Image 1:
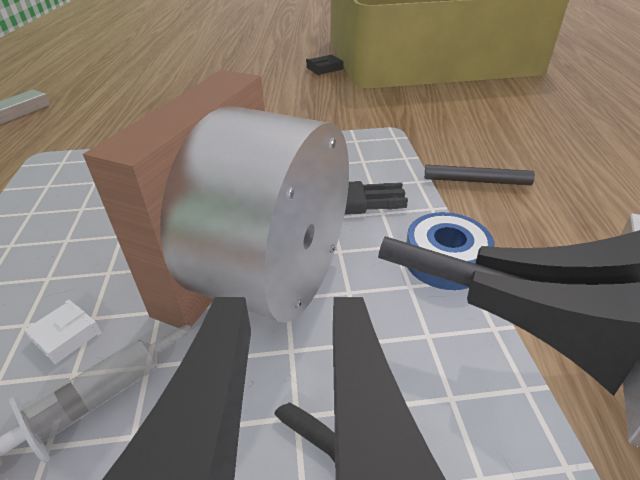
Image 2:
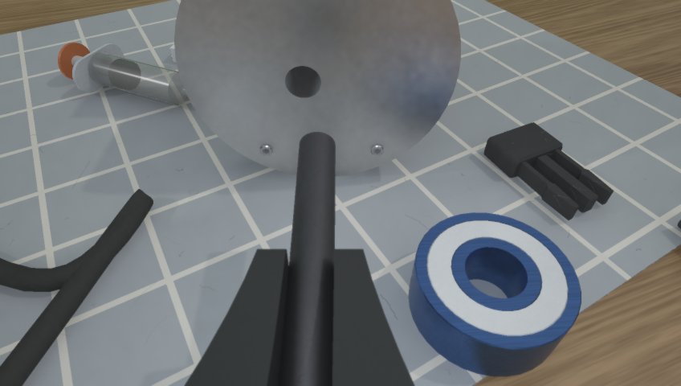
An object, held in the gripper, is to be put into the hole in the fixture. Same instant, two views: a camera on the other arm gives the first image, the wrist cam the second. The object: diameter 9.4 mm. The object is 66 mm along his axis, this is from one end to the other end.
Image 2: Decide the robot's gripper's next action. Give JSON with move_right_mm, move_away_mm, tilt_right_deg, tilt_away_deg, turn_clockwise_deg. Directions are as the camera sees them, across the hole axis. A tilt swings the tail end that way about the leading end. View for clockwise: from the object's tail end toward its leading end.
{"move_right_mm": -5.5, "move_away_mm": 0.3, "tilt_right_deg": -1, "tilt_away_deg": -4, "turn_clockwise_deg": 0}

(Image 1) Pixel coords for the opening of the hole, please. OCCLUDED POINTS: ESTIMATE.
[309, 236]

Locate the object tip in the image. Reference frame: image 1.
[381, 247]

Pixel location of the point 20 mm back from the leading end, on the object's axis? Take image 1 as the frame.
[430, 262]

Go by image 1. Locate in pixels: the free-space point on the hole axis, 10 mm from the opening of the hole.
[331, 242]

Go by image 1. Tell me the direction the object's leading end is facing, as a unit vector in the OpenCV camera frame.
[-0.92, -0.29, 0.27]

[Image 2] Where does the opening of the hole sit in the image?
[303, 82]

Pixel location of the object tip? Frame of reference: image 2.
[317, 145]

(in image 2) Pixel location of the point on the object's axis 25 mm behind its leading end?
[313, 223]

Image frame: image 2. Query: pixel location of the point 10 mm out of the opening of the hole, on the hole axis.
[301, 100]

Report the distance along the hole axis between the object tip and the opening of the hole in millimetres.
30 mm

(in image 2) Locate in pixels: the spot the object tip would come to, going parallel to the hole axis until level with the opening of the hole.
[320, 83]

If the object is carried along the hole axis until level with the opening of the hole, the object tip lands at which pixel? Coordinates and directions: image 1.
[314, 229]

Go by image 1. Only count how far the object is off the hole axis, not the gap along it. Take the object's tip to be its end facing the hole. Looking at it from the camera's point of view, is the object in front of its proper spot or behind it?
behind

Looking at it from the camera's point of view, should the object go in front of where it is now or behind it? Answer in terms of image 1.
front
